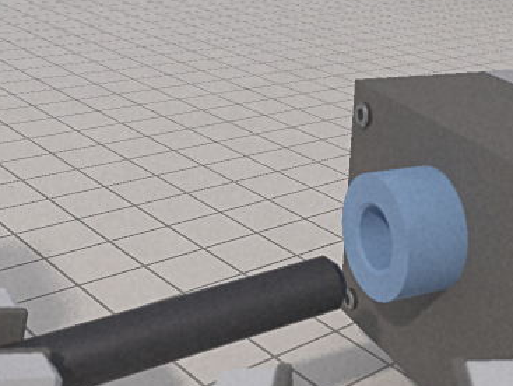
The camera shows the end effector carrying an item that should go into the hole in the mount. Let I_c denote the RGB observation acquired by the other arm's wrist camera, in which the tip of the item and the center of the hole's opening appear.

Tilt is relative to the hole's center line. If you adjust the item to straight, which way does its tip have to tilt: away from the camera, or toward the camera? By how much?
Away from the camera, 4 degrees

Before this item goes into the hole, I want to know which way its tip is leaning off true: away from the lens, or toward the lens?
Toward the lens

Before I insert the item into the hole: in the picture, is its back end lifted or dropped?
Dropped

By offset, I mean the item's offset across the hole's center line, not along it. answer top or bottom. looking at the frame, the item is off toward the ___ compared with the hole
bottom

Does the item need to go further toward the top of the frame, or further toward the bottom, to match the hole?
Further toward the top

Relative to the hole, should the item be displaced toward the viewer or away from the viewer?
Away from the viewer

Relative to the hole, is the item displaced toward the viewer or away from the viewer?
Toward the viewer

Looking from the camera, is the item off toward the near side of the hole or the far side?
Near side
